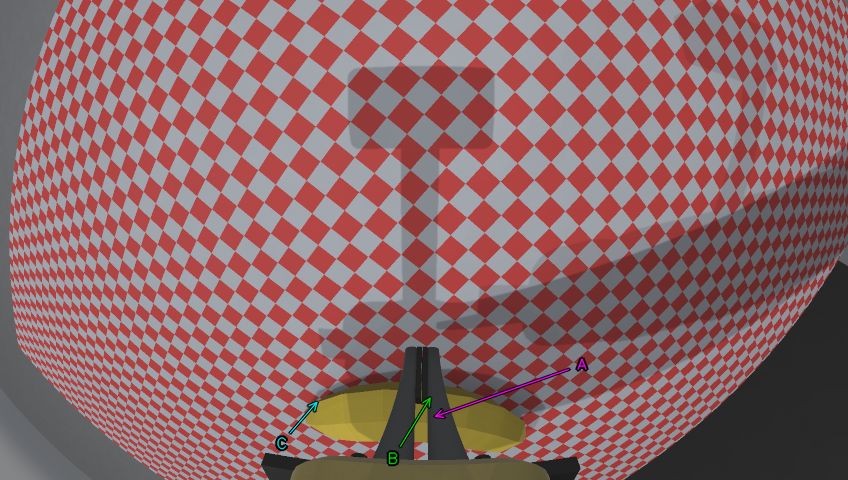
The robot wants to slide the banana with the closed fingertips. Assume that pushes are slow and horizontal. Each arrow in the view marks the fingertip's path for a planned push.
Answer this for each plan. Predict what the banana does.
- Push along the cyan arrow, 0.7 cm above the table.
It slides, and turns clockwise by about 10° (seen from above).
